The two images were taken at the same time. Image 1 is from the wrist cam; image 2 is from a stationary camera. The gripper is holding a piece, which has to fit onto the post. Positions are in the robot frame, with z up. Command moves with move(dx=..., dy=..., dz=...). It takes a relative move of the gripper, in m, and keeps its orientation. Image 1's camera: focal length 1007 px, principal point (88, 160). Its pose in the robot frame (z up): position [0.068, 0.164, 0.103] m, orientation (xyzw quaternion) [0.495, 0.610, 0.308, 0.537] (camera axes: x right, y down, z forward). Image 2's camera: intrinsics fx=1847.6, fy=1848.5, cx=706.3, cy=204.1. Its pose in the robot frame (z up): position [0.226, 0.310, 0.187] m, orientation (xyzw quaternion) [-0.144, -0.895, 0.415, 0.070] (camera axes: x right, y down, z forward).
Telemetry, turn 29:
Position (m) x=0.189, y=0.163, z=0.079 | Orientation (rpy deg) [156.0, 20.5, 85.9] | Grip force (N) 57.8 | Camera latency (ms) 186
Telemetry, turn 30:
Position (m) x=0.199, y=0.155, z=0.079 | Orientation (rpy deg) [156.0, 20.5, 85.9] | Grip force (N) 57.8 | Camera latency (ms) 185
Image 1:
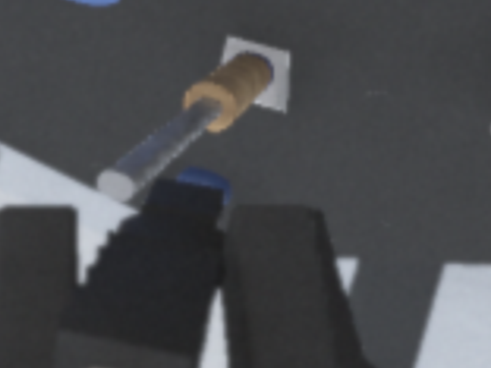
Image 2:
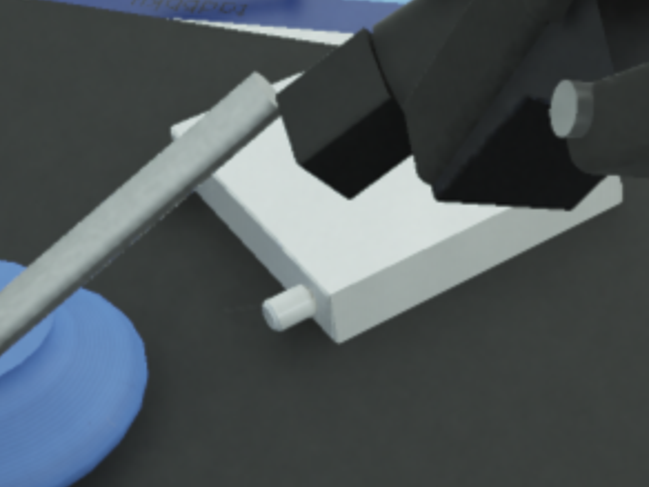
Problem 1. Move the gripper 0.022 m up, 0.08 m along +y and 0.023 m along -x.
move(dx=-0.023, dy=0.080, dz=0.022)

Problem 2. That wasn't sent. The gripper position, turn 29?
x=0.189, y=0.163, z=0.079

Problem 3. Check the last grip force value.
57.8 N

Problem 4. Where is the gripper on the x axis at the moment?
0.199 m
